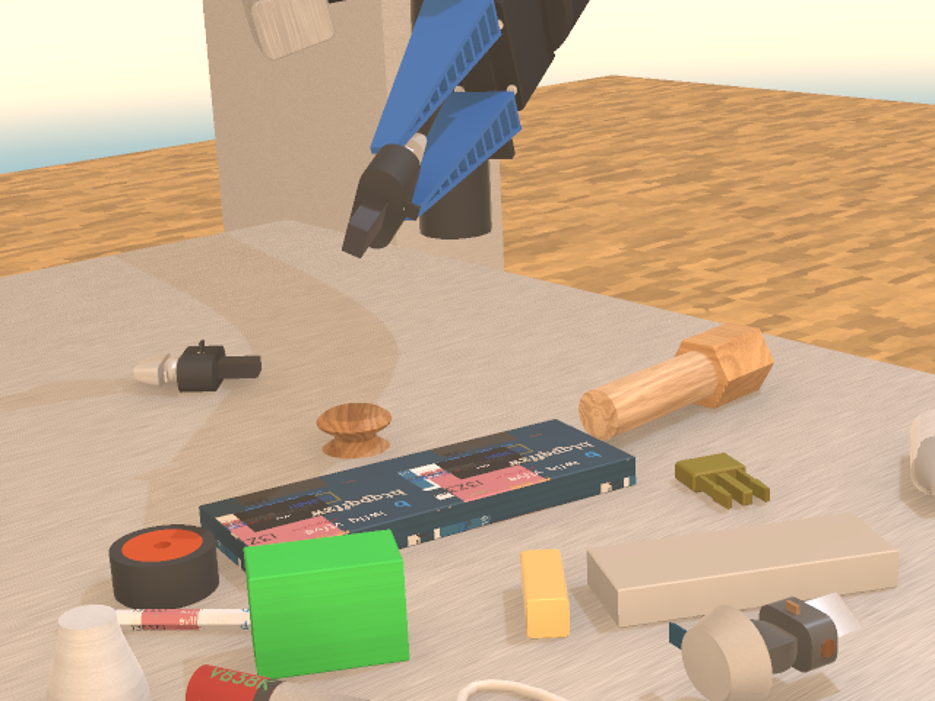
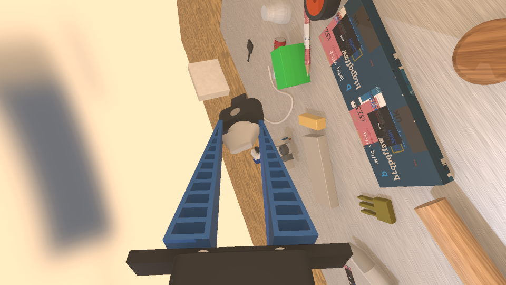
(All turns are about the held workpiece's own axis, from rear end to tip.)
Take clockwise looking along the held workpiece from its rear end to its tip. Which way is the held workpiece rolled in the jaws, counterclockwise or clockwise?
counterclockwise
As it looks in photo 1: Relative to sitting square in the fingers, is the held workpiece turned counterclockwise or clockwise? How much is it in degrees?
27.1° clockwise
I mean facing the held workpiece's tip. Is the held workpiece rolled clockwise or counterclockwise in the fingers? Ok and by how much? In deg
27.1° clockwise
